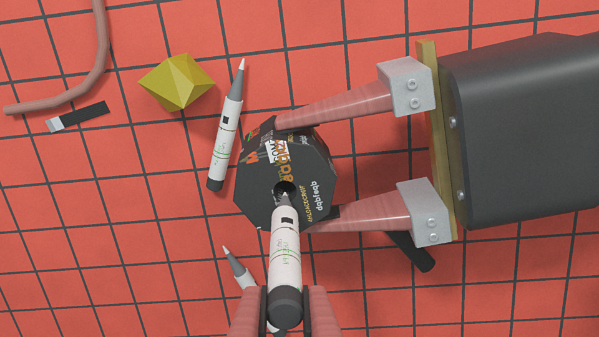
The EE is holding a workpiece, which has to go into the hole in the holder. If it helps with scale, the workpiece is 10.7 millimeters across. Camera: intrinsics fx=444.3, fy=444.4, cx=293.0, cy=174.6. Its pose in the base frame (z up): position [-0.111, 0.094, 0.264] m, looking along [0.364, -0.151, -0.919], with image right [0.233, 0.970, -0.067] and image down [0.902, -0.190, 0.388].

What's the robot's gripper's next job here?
It's lined up and straight, so push it straight in.
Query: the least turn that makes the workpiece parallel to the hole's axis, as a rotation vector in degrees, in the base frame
[0, 0, 0]
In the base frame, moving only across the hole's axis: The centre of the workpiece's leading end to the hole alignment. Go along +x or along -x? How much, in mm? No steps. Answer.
0.0 mm
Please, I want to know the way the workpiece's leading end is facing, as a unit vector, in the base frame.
[0.01, -0.09, -1.00]
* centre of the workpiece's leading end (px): (284, 193)
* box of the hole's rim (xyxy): [273, 180, 296, 202]
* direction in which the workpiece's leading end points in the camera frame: [-0.02, -0.37, 0.93]
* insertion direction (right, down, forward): [-0.02, -0.37, 0.93]
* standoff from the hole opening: 1.7 mm
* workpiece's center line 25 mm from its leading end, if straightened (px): (284, 217)
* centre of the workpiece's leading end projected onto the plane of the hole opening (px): (284, 191)
